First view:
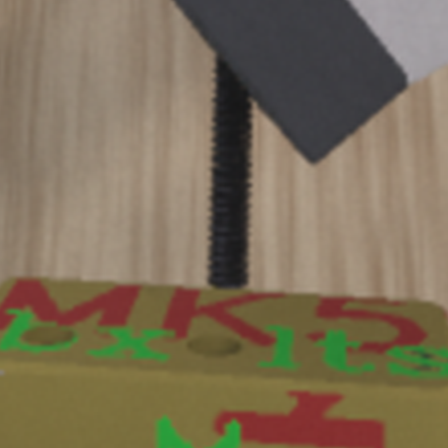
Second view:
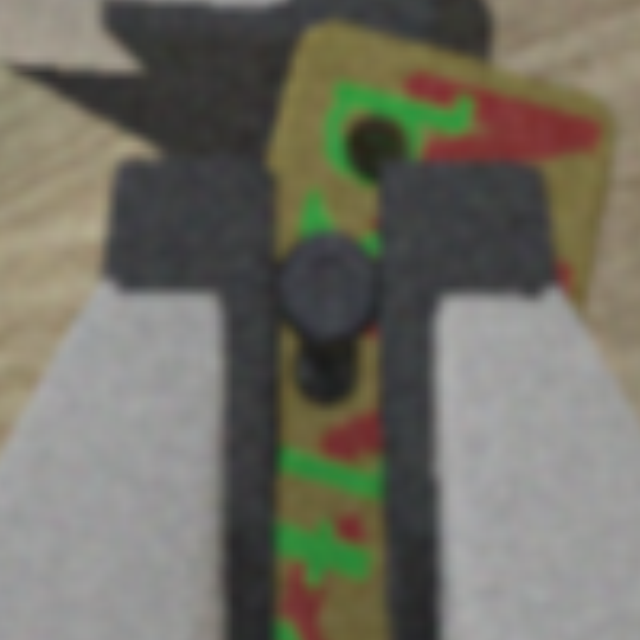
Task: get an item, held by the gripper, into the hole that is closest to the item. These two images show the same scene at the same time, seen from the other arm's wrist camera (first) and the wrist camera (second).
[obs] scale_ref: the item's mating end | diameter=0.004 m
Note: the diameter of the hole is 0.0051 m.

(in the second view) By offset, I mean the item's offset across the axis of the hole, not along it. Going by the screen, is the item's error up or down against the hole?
The error is down on the screen.
